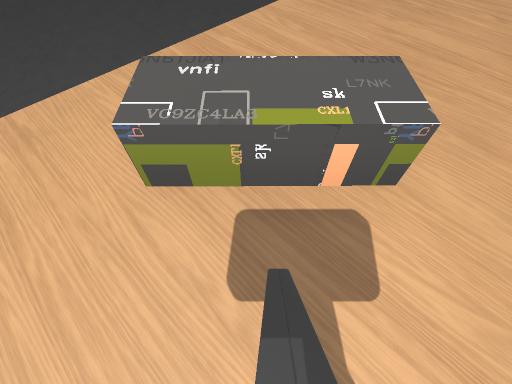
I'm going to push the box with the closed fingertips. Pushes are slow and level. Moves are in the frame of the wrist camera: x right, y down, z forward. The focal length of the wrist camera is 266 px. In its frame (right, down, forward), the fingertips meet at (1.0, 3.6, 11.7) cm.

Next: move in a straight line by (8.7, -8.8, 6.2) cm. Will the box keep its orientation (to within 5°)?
No.

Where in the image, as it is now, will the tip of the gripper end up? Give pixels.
(398, 116)
